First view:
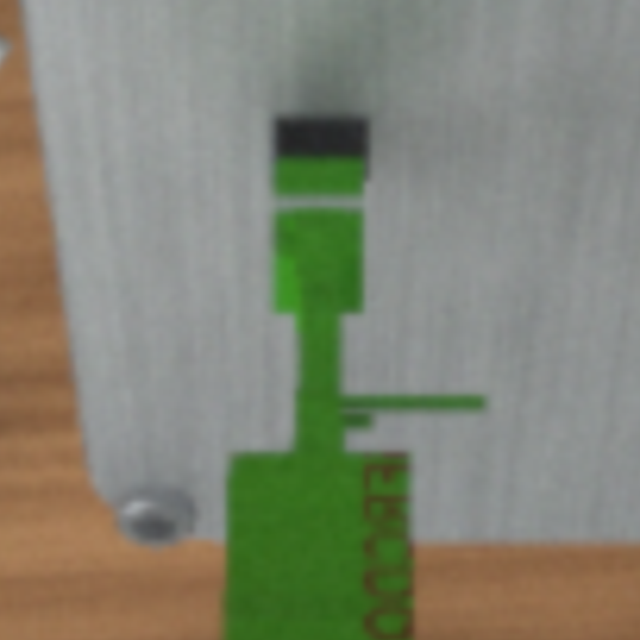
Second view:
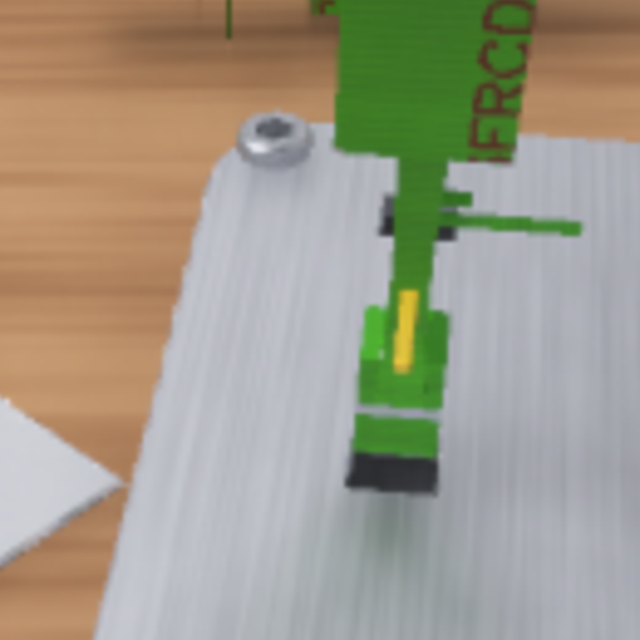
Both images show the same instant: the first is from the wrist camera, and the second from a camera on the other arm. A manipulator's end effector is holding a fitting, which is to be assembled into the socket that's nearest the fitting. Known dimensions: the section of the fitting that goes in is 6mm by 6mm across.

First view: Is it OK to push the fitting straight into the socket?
Yes. It's lined up and straight, so push it straight in.
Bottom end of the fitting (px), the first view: [319, 189]
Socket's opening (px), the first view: [320, 151]
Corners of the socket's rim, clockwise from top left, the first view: [272, 118], [368, 118], [367, 183], [273, 183]
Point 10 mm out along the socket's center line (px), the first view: [320, 262]
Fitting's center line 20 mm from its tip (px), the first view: [319, 426]
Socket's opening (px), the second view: [394, 461]
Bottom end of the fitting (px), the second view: [396, 428]
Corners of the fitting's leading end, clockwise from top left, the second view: [358, 399], [439, 405], [435, 458], [352, 451]
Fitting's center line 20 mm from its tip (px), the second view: [419, 192]
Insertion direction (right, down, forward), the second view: [0.02, 0.68, 0.73]
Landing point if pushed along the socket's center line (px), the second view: [393, 462]
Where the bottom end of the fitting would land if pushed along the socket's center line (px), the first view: [319, 152]
